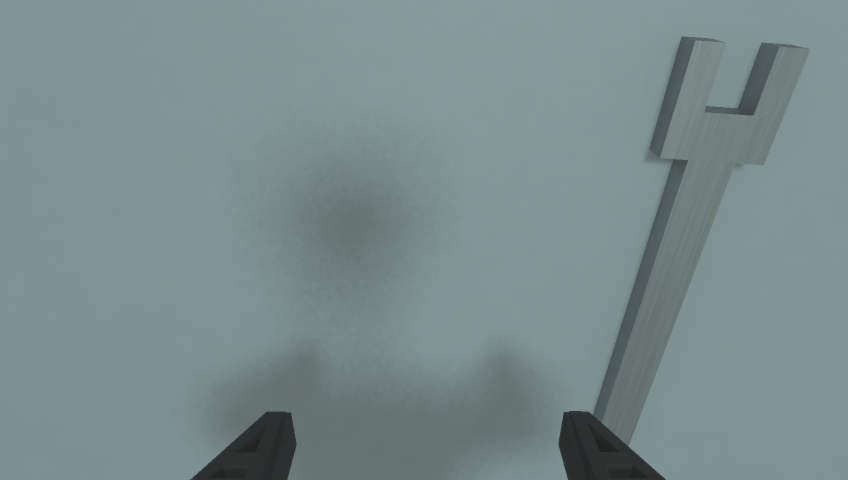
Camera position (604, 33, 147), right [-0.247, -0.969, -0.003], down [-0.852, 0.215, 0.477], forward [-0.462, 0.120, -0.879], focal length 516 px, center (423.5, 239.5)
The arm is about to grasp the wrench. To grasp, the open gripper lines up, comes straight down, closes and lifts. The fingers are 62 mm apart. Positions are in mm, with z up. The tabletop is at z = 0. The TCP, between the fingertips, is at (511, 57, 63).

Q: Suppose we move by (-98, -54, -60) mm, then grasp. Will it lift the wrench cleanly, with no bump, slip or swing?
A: Yes.

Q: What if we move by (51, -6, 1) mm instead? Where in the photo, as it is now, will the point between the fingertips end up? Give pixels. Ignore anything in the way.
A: (390, 237)

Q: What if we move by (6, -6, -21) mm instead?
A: (445, 342)

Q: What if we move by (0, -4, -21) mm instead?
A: (440, 363)

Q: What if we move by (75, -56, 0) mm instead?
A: (660, 31)

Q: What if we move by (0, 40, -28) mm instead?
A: (293, 375)
